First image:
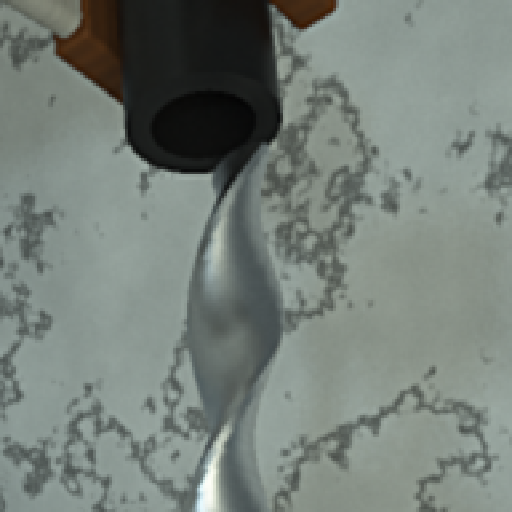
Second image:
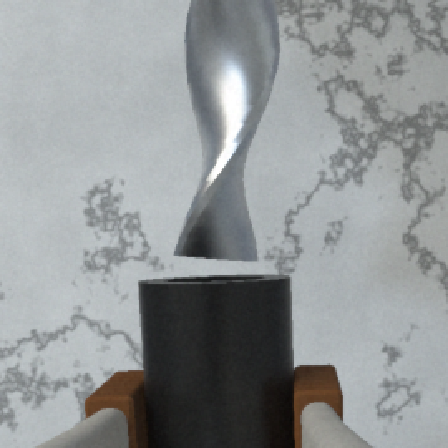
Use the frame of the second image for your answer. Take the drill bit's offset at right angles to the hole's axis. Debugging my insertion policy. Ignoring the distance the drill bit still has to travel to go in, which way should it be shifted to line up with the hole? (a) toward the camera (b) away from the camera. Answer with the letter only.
a
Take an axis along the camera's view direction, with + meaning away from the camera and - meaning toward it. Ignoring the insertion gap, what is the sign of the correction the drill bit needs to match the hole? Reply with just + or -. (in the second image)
-
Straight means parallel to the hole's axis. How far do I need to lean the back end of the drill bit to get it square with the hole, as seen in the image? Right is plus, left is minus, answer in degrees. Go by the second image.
-7°
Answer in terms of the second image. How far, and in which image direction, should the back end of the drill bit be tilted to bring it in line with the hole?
7° to the left
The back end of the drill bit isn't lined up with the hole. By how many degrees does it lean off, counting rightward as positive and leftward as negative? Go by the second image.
+7°
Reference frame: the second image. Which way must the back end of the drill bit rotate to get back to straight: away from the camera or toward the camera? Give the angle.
Away from the camera, 2°
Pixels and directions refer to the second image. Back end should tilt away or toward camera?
away
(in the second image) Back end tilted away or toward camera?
toward
